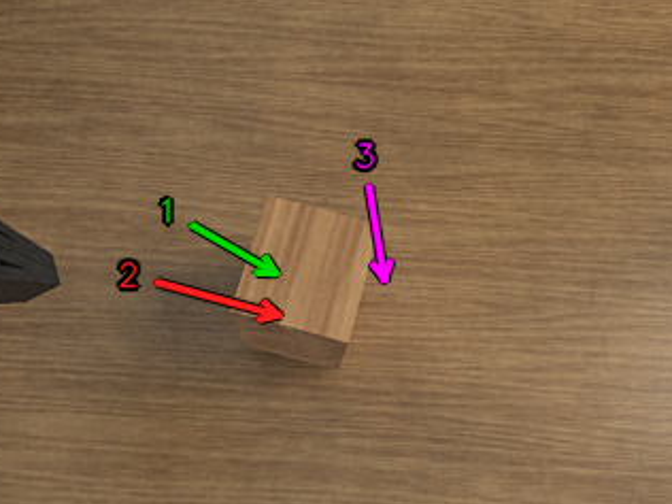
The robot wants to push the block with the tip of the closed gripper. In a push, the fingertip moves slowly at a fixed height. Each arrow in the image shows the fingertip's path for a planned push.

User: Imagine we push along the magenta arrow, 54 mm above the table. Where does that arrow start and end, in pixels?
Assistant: From [369, 186] to [384, 279]

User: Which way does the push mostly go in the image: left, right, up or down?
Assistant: down

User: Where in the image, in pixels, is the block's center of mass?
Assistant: [306, 290]

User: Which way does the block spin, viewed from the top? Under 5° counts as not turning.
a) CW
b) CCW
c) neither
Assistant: a
